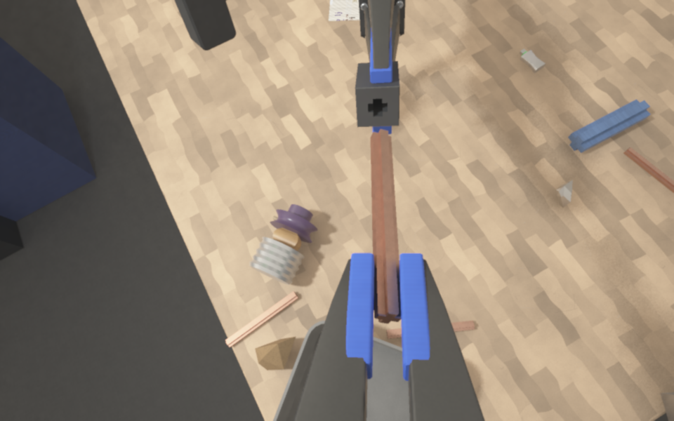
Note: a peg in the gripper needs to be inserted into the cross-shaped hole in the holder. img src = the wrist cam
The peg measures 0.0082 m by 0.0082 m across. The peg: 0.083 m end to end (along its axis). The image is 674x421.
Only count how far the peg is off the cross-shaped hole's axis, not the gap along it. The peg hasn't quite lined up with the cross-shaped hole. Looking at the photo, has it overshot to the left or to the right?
It has overshot to the right.

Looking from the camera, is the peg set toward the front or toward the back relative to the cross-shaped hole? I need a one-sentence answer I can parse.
It is set toward the front.

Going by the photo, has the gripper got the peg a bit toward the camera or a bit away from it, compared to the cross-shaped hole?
A bit toward the camera, 1 mm.

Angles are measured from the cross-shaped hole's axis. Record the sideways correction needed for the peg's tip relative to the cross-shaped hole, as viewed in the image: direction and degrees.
Right, 2°

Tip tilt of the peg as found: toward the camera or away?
As found, the tip is tilted 12° toward the camera.

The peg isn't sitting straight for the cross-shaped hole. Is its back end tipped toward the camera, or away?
Away

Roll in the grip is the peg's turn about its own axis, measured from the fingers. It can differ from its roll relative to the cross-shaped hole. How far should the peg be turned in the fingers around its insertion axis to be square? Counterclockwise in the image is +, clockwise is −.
22°

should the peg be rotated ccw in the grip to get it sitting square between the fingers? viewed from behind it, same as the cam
yes

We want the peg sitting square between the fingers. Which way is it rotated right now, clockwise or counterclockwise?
Right now it's rotated clockwise, by 22°.

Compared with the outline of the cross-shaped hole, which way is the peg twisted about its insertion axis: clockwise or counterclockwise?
It's twisted clockwise.

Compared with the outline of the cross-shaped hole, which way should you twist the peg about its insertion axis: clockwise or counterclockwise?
Twist it counterclockwise.
